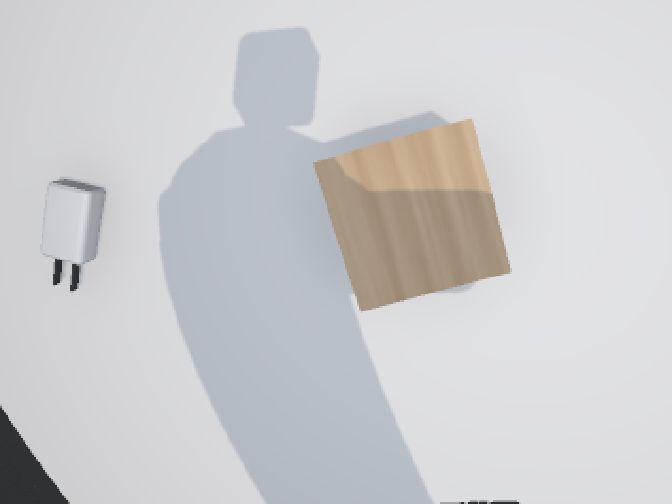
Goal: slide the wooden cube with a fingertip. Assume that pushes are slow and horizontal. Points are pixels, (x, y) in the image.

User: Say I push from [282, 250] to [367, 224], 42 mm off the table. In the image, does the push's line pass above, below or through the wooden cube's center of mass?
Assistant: Through it

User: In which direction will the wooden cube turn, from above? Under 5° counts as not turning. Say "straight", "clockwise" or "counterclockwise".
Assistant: straight
